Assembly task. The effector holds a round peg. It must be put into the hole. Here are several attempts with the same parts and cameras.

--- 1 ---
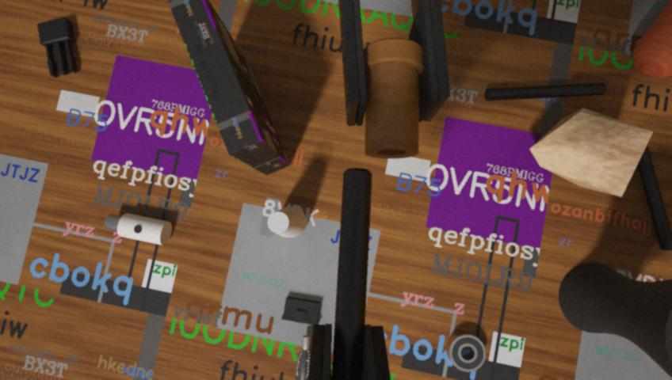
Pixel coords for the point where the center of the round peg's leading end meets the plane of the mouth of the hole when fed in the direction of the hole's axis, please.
[358, 152]
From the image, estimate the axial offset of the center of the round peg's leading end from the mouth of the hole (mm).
5

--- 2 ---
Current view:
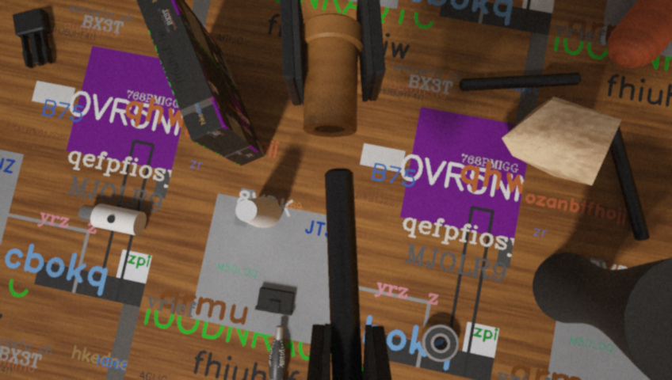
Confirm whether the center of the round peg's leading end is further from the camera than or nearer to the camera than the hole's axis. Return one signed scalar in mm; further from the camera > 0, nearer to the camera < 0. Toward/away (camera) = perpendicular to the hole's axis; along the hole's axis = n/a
3
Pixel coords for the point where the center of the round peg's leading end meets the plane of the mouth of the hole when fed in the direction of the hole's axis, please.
[339, 132]
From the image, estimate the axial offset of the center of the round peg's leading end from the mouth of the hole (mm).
11

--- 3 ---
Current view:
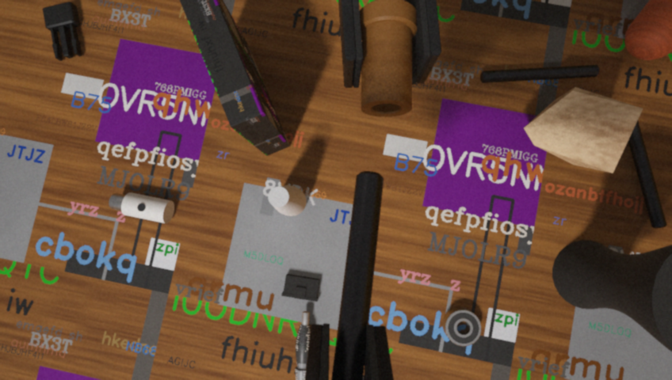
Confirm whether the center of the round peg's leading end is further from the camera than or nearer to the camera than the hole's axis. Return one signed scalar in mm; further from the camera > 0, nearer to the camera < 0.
1
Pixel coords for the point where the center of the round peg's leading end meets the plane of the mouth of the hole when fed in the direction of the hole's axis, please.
[371, 110]
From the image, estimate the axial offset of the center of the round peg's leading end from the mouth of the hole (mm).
20

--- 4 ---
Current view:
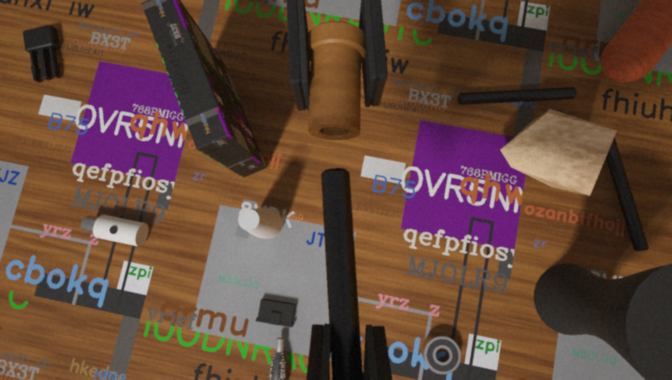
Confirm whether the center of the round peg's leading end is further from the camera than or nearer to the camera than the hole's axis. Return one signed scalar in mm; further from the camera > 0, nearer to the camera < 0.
-1
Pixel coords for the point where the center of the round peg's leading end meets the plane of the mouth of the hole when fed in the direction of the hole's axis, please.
[336, 130]
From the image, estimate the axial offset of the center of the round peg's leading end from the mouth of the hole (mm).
12

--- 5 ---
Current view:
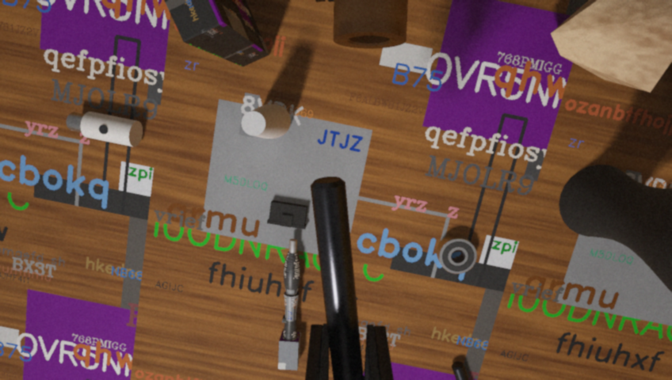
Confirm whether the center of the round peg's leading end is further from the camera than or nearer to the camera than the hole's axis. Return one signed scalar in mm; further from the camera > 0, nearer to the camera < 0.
5
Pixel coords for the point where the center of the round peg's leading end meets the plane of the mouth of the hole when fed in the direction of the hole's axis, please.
[329, 45]
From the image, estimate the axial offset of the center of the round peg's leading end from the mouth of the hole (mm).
30

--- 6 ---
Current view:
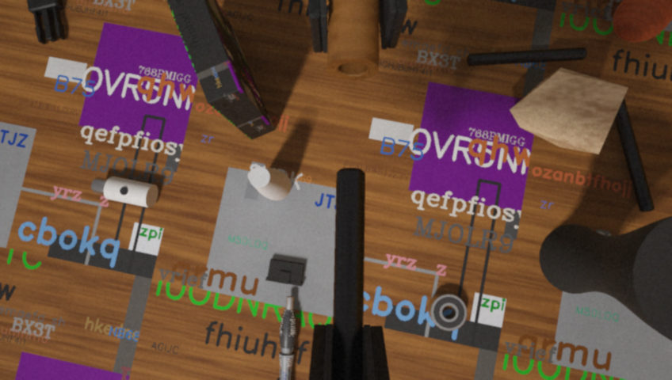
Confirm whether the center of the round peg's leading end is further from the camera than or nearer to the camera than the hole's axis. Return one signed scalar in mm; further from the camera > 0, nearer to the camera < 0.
0
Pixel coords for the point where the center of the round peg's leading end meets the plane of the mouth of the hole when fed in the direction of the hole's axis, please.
[352, 69]
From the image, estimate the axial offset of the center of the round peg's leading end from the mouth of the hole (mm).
30
